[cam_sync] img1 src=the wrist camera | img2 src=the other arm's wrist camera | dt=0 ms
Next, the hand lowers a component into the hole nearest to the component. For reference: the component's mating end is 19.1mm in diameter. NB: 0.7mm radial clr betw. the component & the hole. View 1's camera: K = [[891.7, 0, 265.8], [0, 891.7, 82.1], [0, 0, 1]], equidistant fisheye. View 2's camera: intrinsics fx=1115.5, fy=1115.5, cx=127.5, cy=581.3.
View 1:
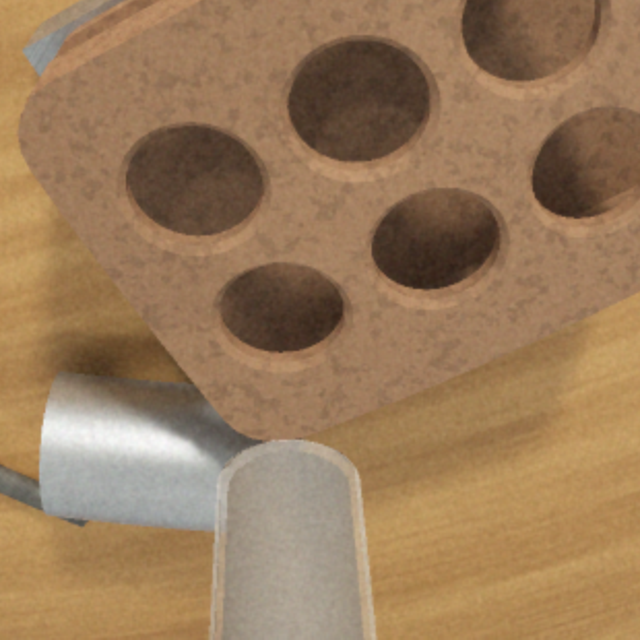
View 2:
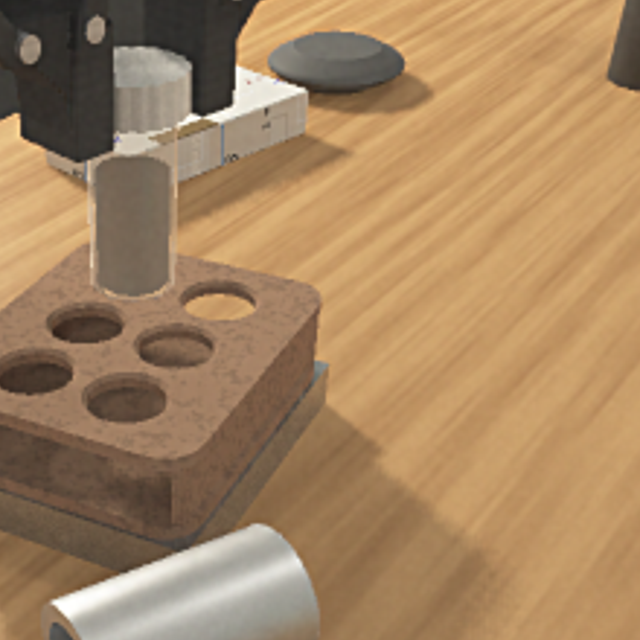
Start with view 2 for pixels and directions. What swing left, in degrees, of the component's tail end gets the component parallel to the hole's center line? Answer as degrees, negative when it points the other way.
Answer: +0.7

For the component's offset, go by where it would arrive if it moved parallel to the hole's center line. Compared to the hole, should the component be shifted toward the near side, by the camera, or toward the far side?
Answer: Toward the far side, 2.2 mm.

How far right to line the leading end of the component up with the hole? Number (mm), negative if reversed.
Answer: -2.2

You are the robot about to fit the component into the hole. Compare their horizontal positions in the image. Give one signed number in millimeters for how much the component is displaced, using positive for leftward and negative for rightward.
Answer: -2.2 mm

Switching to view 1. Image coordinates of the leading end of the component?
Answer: (288, 481)

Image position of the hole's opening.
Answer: (281, 320)

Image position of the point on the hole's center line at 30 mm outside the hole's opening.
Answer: (283, 456)

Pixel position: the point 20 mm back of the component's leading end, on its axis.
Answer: (291, 603)

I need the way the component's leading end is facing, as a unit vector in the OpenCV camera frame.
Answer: [0.00, -0.41, 0.91]

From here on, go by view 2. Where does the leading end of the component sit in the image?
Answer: (133, 283)

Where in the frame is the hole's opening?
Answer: (126, 396)

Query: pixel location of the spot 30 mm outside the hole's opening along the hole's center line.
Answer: (123, 287)

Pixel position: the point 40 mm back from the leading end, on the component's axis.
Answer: (132, 105)

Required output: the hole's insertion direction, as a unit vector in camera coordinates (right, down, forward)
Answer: [0.02, 0.73, 0.68]

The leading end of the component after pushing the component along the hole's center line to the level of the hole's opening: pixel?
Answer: (135, 401)

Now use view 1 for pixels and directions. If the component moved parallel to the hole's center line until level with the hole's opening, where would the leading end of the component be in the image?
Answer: (286, 334)

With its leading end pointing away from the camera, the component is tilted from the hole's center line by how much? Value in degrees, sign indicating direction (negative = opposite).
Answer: -0.5
